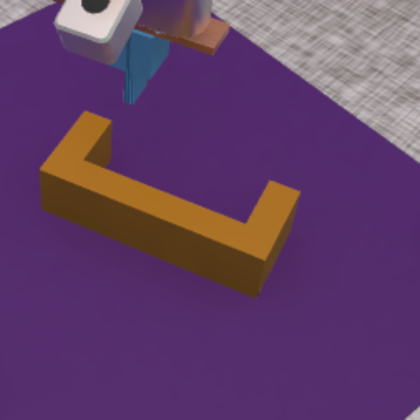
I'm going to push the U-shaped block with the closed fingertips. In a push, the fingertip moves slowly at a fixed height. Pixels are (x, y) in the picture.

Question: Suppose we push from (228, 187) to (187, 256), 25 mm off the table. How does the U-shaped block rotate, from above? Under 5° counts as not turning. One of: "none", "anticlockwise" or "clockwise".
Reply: clockwise
